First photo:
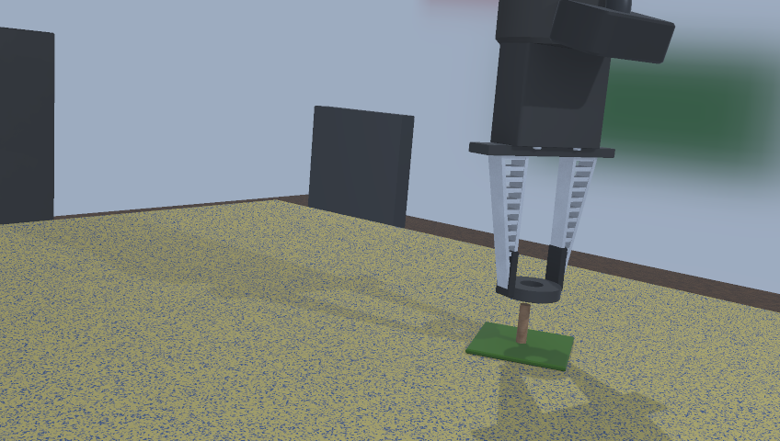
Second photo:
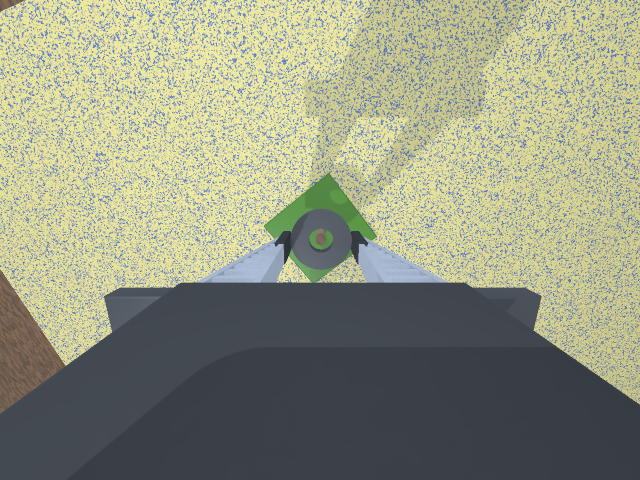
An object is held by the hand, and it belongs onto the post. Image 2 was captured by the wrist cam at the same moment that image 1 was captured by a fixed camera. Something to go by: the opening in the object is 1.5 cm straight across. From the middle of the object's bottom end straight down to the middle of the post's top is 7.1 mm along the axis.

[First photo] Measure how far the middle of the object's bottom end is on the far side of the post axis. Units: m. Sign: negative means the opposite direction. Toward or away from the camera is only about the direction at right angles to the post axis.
-0.0025

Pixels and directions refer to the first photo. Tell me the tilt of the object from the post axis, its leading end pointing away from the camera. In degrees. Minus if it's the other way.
0

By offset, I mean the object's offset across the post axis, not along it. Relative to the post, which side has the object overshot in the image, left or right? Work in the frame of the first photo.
Right

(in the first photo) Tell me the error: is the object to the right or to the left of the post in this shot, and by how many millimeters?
To the right, 2.4 millimeters
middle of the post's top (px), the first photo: [525, 304]
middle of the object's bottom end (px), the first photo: [530, 295]
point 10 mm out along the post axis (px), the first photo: [527, 289]
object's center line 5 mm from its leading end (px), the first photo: [531, 287]
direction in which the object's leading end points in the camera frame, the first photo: [-0.08, 0.98, 0.17]
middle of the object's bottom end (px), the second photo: [321, 237]
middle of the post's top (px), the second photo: [320, 240]
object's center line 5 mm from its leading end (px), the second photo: [321, 239]
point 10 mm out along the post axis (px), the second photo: [320, 244]
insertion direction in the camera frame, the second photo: [0.00, -0.23, 0.97]
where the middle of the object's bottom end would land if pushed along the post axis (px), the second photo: [321, 235]
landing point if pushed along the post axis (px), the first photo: [529, 305]
